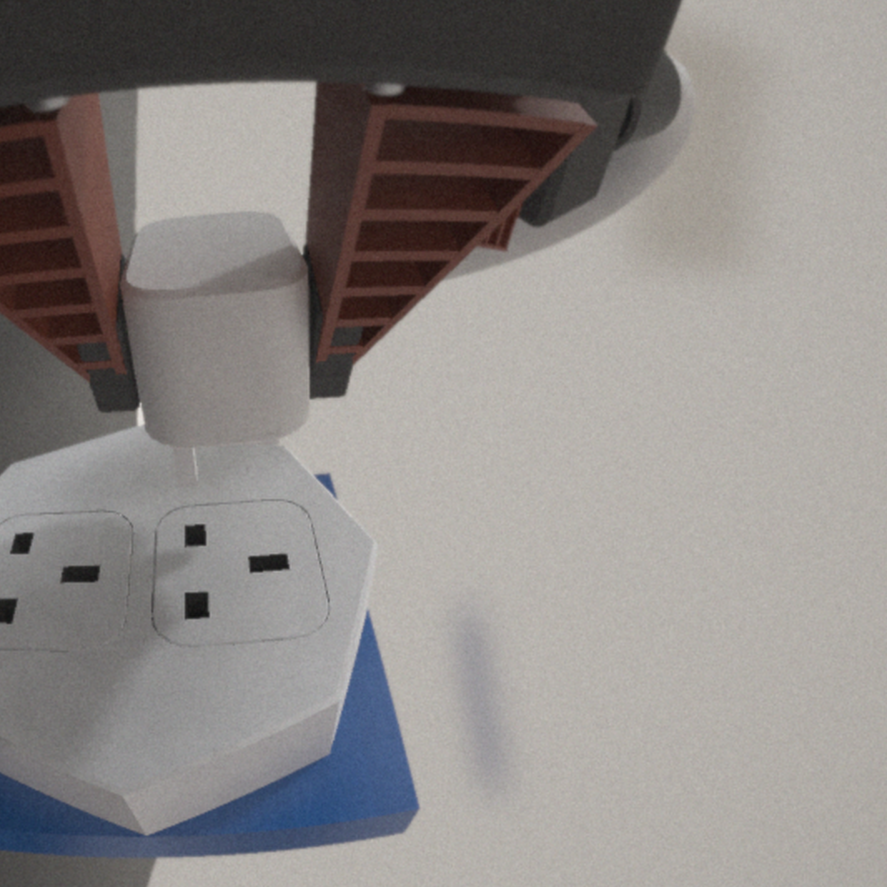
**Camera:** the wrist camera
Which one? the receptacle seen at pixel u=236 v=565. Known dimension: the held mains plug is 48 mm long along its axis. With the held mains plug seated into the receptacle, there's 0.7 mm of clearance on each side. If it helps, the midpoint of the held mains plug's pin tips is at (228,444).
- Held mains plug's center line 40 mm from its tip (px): (214,282)
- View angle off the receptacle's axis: 42 degrees
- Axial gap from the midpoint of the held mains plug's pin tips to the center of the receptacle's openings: 22 mm
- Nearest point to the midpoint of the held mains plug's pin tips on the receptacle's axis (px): (231,494)
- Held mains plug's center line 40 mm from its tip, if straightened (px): (218,282)
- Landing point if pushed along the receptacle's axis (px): (233,514)

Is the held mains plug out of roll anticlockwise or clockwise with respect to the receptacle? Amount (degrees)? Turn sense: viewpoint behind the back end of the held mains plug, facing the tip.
0 degrees

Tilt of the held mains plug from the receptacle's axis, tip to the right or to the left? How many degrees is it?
Right, 1 degree

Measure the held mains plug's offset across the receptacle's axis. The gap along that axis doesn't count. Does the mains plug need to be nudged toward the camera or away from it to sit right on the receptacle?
Toward it

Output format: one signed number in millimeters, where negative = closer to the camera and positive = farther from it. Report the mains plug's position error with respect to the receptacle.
17

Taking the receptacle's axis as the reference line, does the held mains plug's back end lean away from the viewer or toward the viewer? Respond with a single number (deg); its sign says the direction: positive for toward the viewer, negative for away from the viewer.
0
